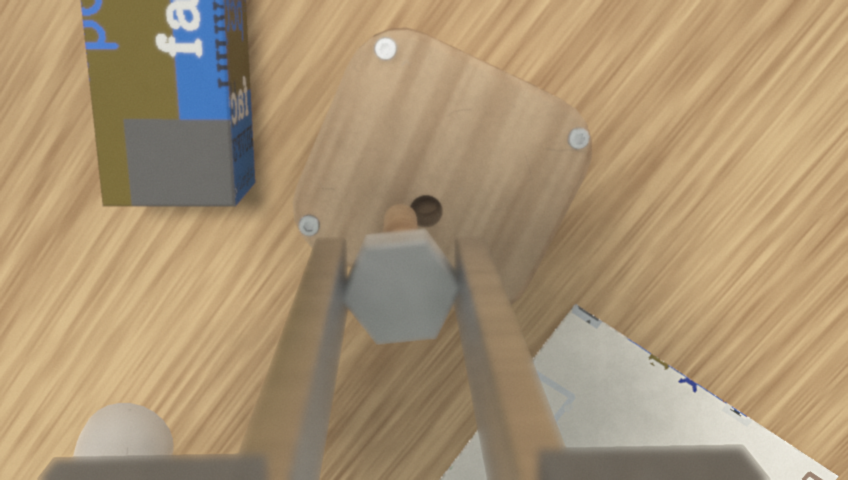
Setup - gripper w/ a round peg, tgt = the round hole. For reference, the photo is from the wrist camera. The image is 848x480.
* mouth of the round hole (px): [425, 211]
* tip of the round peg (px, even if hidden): [400, 218]
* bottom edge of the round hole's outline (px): [425, 227]
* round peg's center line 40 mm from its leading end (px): [401, 283]
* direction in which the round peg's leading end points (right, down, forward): [-0.03, -0.28, 0.96]
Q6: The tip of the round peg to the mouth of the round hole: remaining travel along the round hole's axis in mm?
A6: Can't tell exactly when looking along the axis: probably 0 to 13 mm. A side view would settle it.
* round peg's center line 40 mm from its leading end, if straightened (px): [401, 283]
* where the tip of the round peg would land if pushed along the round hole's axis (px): [400, 218]
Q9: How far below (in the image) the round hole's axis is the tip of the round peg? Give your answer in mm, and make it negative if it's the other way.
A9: 2
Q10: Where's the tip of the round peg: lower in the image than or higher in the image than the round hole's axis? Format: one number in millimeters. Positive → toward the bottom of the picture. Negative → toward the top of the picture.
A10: 2
